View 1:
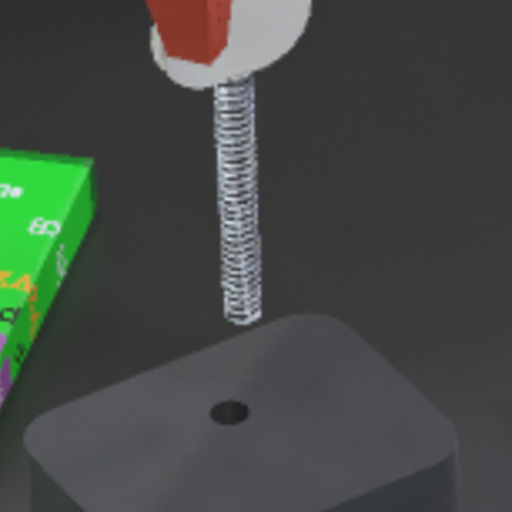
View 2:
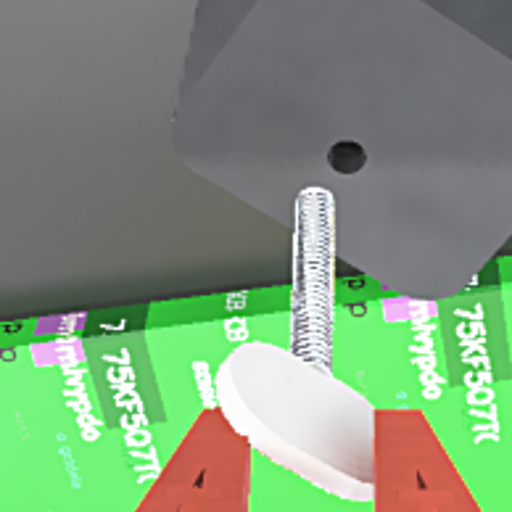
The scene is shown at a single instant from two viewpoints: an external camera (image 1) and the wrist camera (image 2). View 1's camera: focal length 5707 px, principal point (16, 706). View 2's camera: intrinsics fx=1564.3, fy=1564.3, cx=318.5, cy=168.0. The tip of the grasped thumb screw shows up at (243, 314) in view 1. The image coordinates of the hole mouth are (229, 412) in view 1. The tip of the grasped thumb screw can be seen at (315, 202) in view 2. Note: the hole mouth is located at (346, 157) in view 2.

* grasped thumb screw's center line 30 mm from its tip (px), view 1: (233, 76)
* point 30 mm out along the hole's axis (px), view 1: (215, 178)
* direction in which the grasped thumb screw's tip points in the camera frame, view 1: [0.06, 0.76, 0.65]
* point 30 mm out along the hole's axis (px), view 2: (346, 314)
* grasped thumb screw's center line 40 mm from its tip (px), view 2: (308, 446)
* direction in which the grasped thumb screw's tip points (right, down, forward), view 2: [0.01, -0.48, 0.88]
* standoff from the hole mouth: 10.7 mm
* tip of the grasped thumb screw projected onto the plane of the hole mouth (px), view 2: (317, 152)
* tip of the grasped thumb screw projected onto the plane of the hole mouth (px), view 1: (247, 396)
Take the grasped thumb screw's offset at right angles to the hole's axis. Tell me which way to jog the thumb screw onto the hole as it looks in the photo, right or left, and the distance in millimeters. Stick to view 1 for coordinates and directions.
Left, 2.0 millimeters
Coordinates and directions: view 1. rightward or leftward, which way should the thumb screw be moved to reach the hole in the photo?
leftward
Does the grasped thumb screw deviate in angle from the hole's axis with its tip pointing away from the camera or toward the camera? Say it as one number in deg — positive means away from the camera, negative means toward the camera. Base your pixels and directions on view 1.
1
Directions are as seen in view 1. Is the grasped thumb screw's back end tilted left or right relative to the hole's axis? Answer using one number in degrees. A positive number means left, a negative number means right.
-1
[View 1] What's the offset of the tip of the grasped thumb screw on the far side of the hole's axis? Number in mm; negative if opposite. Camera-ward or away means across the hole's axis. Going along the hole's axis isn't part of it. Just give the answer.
2.6
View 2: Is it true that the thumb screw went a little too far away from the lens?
No
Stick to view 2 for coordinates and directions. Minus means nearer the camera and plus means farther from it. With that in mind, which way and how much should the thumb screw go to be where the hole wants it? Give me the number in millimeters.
+0.6 mm
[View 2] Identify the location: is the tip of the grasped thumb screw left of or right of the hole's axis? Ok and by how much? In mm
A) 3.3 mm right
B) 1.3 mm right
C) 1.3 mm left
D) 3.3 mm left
D
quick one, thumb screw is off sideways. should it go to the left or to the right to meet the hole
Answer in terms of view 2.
to the right
